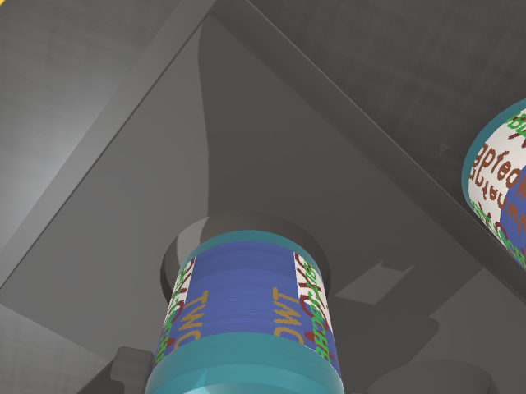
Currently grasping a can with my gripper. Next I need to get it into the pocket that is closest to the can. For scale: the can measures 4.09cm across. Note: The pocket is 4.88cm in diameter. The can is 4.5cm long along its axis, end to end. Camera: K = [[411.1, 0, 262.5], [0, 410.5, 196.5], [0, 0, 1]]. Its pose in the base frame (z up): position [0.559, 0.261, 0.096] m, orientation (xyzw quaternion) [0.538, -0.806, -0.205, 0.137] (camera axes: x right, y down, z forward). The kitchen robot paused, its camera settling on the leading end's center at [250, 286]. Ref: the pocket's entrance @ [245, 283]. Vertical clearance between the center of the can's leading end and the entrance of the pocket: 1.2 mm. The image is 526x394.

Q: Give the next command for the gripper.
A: It's lined up and straight, so slide it straight in.
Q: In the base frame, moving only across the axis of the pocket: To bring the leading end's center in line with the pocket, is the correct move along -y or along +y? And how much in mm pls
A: 1.1 mm +y
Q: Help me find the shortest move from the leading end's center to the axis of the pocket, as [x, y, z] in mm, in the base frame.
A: [0.6, 1.1, 0.0]
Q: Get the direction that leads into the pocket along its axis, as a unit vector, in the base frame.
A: [0.00, 0.00, -1.00]
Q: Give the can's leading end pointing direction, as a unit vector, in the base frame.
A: [0.00, 0.00, -1.00]
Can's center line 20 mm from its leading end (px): [247, 342]
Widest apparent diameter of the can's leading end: 130 px
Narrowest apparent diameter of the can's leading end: 100 px
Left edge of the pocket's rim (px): [160, 280]
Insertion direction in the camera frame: [0.00, -0.48, 0.88]
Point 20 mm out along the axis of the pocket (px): [242, 338]
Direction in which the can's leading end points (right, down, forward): [0.00, -0.48, 0.88]
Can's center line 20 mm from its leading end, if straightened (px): [247, 342]
